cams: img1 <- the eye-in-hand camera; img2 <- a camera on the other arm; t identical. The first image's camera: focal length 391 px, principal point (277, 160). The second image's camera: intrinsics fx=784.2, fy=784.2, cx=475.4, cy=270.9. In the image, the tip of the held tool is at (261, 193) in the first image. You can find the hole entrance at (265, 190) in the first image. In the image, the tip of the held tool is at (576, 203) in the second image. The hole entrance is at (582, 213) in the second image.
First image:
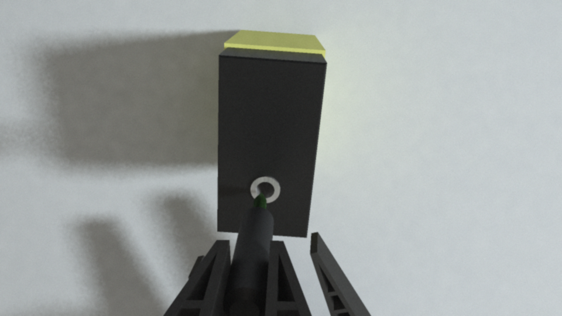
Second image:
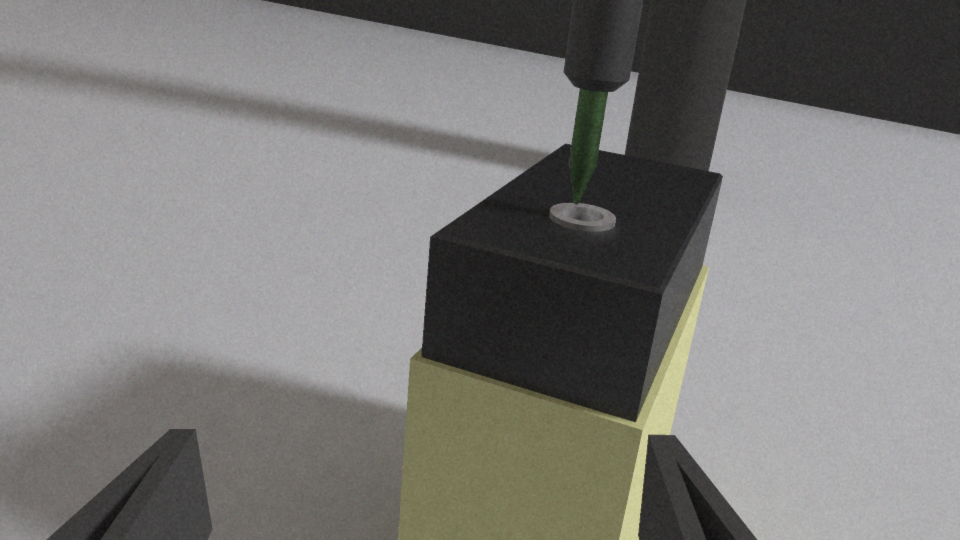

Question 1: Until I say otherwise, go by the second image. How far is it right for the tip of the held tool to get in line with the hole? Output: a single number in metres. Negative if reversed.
0.0015
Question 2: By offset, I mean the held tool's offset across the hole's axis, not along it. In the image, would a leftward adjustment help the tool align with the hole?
No
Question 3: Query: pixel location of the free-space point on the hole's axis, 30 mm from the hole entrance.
(610, 40)
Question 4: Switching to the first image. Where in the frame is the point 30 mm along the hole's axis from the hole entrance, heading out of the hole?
(260, 232)
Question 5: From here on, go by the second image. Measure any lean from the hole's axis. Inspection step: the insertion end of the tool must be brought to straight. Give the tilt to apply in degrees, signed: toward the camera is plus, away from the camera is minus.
-2.5°
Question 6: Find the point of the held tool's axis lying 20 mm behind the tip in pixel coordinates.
(594, 89)
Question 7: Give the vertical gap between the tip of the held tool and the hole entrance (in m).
0.0017
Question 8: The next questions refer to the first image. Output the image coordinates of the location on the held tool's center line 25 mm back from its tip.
(256, 225)
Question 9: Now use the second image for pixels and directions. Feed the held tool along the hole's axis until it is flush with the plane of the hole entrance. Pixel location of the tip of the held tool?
(574, 213)
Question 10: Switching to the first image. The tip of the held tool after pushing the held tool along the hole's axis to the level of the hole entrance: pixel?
(261, 191)
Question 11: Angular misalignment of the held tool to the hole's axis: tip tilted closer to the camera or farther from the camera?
Farther
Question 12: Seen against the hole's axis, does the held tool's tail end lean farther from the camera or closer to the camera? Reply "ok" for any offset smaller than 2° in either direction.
Closer
